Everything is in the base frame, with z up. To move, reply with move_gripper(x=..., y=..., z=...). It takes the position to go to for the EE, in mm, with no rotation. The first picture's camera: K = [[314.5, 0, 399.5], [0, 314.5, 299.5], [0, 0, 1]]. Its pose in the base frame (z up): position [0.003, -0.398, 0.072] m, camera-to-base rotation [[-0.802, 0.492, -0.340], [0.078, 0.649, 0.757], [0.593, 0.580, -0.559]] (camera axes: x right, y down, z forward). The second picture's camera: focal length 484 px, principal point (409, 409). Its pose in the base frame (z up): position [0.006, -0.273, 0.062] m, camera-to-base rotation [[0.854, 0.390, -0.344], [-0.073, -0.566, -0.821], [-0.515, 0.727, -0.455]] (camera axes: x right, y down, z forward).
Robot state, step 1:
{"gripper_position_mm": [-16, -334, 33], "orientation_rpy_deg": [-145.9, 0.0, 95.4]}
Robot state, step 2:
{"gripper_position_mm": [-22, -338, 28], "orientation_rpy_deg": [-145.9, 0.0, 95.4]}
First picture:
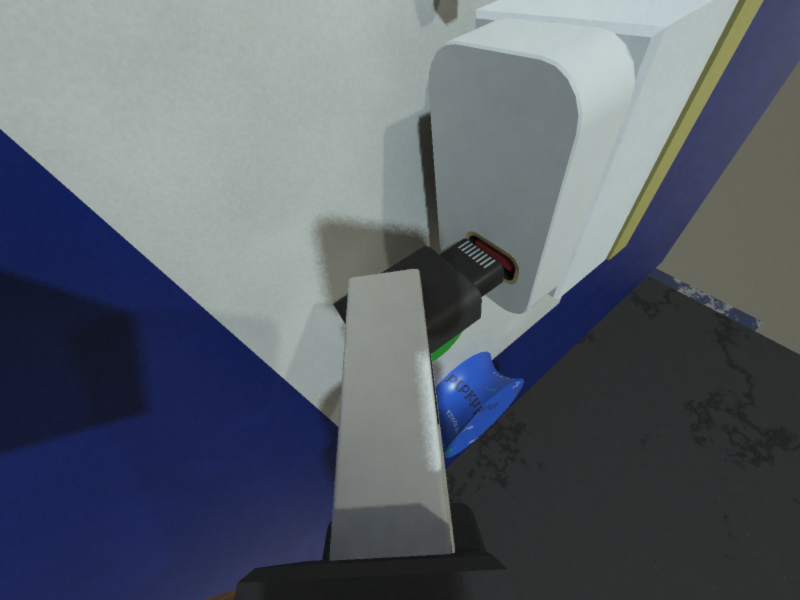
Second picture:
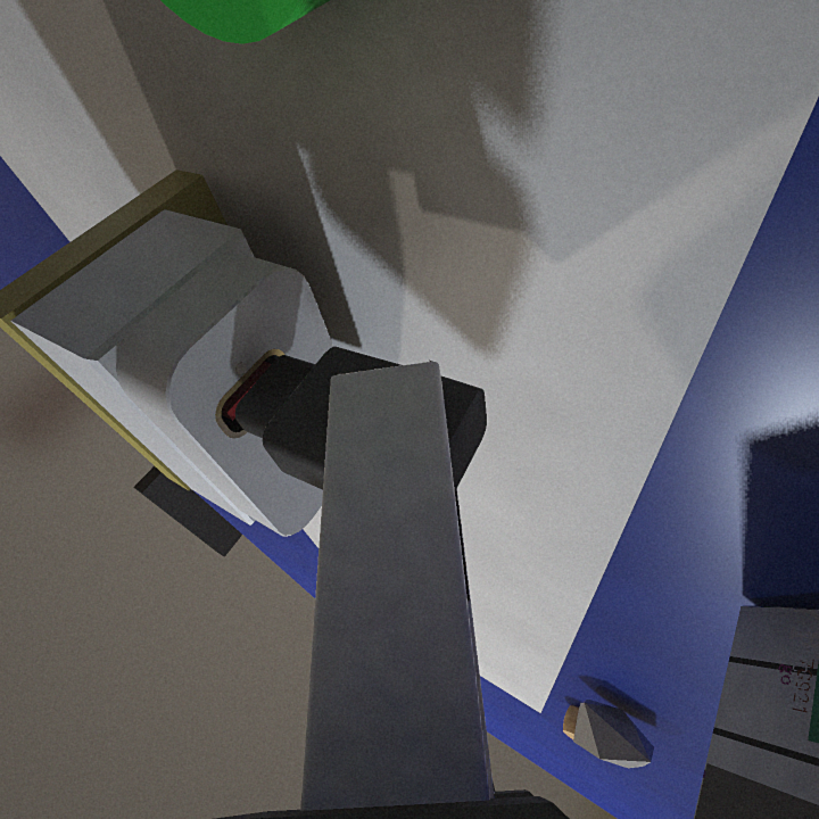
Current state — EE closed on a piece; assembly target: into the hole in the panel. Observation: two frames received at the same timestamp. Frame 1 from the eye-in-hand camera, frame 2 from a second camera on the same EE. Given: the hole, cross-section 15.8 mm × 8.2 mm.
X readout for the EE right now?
-22
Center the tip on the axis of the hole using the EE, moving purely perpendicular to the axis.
move_gripper(x=-22, y=-338, z=29)
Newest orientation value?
[-145.9, 0.0, 95.4]
